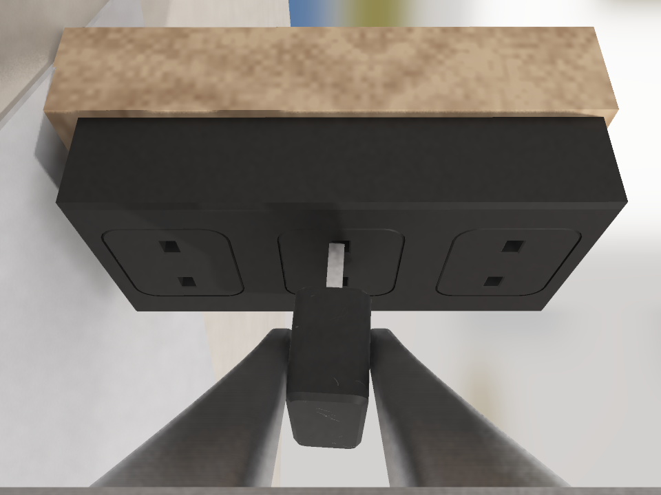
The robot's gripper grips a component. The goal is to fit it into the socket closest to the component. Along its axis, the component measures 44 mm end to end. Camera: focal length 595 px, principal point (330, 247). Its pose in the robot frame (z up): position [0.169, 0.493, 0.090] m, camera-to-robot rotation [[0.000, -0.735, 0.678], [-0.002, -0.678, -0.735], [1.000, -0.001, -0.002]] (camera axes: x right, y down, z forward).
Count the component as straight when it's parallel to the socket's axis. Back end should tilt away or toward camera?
away
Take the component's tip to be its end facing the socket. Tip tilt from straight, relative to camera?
3° away from the camera.
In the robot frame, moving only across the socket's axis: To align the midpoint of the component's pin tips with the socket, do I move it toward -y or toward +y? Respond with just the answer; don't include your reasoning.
-y
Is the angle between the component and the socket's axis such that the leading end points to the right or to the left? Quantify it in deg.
right, 3 degrees
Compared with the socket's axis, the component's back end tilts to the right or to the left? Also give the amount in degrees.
left, 3 degrees
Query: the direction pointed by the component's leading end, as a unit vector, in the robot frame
[0.98, 0.19, 0.06]
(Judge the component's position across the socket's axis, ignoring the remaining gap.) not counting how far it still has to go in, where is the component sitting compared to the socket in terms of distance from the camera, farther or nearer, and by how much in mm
nearer, 2.1 mm
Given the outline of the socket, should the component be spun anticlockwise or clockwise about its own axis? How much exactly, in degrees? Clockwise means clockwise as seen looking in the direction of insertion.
0 degrees
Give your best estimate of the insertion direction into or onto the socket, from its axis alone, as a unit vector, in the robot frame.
[0.97, 0.24, 0.00]
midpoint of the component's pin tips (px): (336, 268)
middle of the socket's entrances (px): (340, 266)
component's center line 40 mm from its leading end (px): (327, 409)
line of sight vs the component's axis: 61 degrees
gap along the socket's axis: 1.8 mm
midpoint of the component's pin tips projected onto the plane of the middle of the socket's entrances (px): (336, 262)
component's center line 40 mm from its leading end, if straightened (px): (337, 411)
